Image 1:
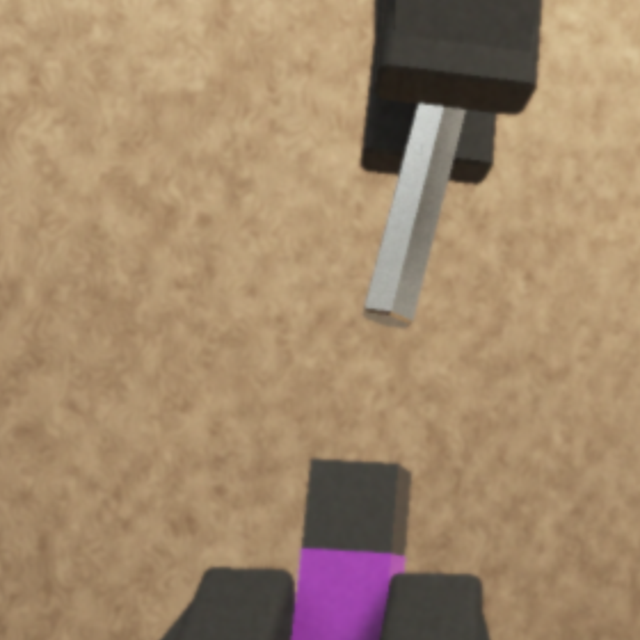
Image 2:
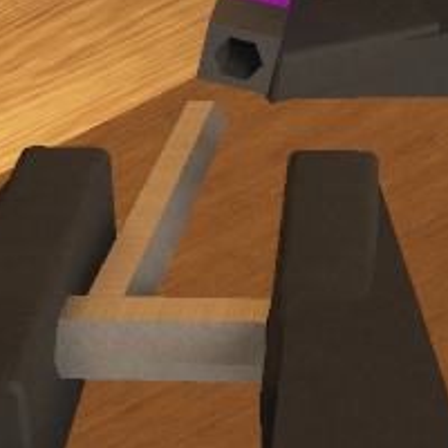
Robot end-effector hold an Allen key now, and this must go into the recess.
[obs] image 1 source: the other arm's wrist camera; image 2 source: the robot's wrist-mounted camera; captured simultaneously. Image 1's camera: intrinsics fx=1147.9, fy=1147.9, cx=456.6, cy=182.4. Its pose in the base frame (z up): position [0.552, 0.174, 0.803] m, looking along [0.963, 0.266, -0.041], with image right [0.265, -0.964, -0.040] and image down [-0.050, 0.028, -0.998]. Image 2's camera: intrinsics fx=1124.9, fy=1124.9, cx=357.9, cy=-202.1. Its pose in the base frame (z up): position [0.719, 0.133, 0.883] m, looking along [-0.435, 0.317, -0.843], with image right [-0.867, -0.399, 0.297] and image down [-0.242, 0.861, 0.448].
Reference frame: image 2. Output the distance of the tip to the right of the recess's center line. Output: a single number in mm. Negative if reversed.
-1.9
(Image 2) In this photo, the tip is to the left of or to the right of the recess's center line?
Left
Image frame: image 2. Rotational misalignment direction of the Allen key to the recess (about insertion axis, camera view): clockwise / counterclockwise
counterclockwise
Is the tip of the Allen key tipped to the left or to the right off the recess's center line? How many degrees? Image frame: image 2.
Right, 4°
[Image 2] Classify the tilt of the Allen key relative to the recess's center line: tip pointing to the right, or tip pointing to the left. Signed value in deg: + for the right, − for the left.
+4
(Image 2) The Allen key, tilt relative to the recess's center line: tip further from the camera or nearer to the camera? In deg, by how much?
Further, 9°
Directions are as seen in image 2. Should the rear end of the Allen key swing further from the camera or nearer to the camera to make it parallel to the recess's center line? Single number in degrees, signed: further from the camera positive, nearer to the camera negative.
+9
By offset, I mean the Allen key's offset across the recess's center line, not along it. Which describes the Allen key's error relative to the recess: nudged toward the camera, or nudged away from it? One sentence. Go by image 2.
It's nudged toward the camera.
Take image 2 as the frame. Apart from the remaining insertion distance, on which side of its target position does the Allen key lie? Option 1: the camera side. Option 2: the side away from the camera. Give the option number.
1
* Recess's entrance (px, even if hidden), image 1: (362, 465)
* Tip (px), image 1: (386, 320)
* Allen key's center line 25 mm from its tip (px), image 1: (439, 115)
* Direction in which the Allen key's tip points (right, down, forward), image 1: [-0.22, 0.91, -0.36]
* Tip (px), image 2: (203, 120)
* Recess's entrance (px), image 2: (238, 58)
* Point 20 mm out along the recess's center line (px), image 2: (210, 153)
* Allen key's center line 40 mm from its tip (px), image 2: (102, 335)
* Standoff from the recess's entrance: 15.5 mm
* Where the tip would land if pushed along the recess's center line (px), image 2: (225, 50)
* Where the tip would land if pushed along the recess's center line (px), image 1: (373, 468)
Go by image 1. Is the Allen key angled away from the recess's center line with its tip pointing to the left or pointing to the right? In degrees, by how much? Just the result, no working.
Left, 9°
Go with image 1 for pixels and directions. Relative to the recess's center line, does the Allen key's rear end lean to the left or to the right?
Right
